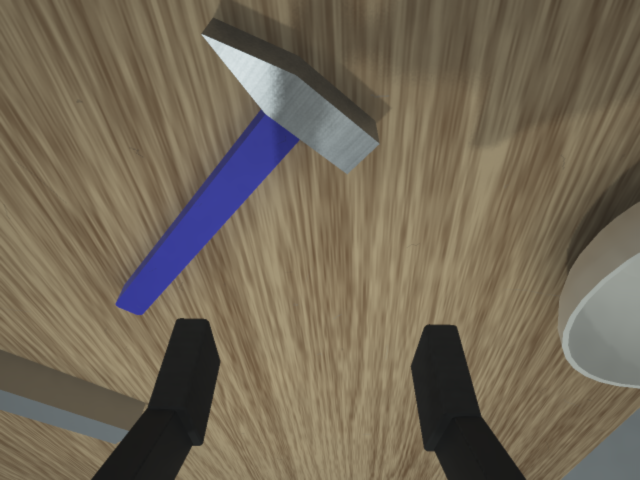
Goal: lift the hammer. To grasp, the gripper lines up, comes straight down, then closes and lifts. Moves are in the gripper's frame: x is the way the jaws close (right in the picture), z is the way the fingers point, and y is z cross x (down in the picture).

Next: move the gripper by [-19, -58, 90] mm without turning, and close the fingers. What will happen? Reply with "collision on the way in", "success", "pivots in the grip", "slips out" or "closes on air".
success

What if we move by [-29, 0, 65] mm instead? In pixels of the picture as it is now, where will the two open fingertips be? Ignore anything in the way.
[179, 213] and [328, 217]

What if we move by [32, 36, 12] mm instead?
[312, 364] and [472, 368]

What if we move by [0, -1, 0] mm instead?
[215, 340] and [417, 344]
